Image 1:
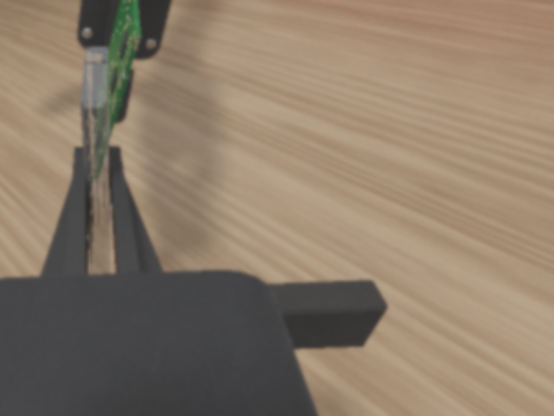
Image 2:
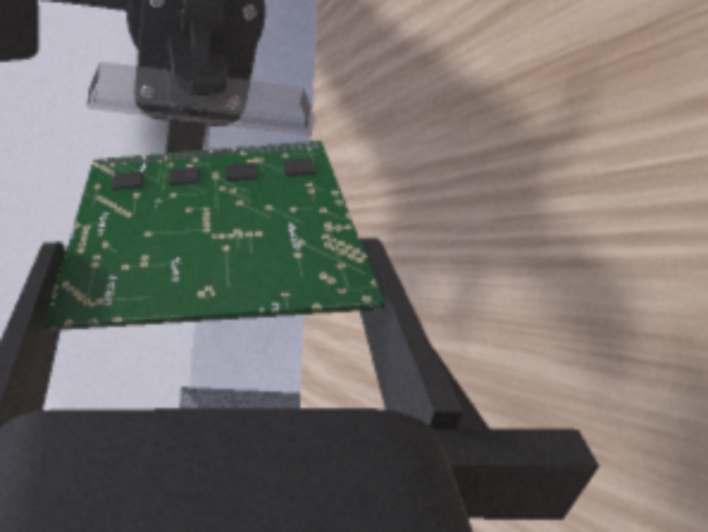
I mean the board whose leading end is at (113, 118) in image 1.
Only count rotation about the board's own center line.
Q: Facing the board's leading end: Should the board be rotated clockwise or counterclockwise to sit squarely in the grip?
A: counterclockwise
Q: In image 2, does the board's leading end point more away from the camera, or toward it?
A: away
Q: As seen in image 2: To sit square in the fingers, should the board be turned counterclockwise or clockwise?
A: clockwise
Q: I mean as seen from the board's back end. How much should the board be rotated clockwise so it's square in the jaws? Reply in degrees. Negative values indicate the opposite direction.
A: 4
